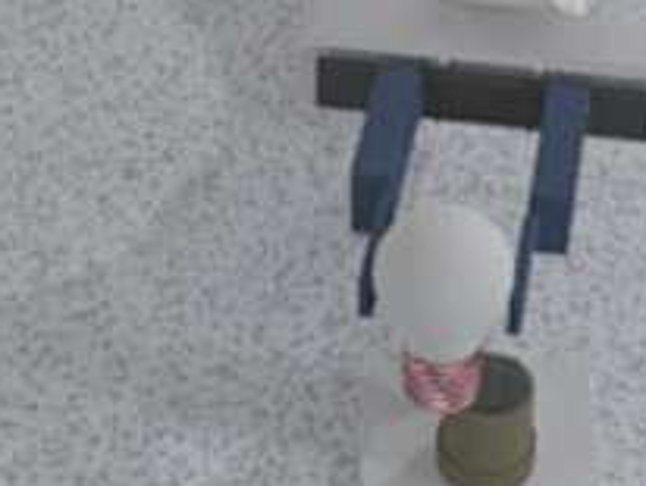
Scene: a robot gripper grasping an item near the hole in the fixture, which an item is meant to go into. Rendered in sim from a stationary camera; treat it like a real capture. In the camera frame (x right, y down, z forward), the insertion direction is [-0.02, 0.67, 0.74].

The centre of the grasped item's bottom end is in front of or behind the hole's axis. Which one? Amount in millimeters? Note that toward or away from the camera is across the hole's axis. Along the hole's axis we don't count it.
In front, 2.7 mm
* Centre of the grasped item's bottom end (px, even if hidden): (440, 385)
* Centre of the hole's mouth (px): (489, 384)
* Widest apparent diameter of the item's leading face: 71 px
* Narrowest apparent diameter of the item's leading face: 54 px
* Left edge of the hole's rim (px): (448, 383)
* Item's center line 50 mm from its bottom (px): (443, 281)
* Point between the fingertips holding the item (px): (439, 309)
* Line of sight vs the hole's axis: 42 degrees
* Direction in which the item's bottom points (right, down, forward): [-0.02, 0.65, 0.76]
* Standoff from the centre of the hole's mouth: 1.8 mm
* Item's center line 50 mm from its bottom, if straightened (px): (443, 279)
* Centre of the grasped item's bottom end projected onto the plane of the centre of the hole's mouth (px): (440, 388)
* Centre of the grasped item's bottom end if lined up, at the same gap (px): (489, 381)
